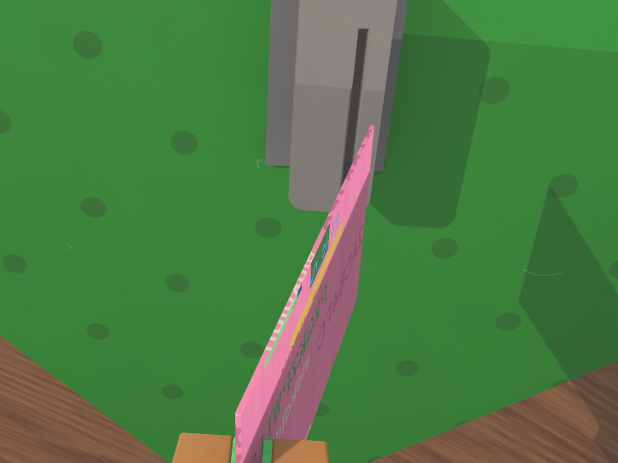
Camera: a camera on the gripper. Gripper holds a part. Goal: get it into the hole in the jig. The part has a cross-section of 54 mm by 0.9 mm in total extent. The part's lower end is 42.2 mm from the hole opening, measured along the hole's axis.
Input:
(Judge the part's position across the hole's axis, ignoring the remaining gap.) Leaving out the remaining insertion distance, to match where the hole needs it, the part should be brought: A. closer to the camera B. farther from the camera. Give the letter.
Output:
A
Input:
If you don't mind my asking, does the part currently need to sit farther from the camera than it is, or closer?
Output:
closer
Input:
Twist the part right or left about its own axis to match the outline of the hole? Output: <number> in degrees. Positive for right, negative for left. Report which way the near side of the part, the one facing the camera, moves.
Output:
+1
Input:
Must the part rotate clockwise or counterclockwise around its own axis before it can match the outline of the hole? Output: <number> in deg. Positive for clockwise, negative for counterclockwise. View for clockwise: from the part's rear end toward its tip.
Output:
+1
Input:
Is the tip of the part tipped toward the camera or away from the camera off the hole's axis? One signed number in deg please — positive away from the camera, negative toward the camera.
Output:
+3
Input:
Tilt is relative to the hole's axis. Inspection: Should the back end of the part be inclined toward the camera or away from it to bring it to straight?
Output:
The back end should be inclined 3° away from the camera.
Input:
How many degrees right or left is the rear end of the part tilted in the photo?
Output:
16° left.
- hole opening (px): (353, 118)
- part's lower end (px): (363, 218)
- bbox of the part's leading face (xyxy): [353, 129, 374, 295]
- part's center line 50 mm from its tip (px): (305, 362)
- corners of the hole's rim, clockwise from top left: (358, 29), (368, 30), (349, 195), (340, 195)
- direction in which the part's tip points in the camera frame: [0.36, -0.51, 0.78]
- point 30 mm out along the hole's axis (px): (359, 174)
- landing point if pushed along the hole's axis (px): (354, 133)
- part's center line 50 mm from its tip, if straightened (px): (379, 375)
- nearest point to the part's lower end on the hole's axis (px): (362, 202)
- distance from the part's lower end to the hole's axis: 5 mm
